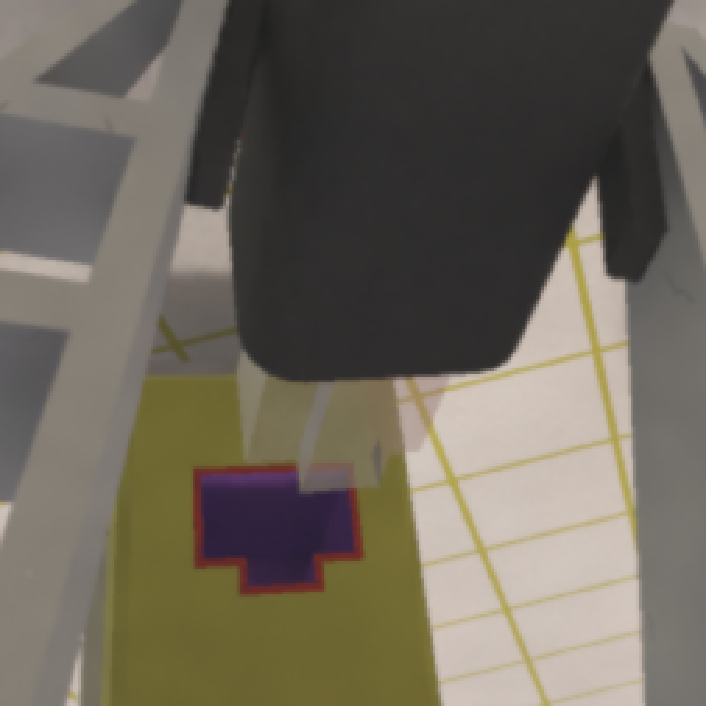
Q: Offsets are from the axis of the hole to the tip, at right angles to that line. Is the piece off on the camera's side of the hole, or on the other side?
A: the camera's side
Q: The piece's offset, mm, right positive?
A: 1.4 mm
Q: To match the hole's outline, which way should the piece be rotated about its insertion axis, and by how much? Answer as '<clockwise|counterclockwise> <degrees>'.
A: clockwise 2
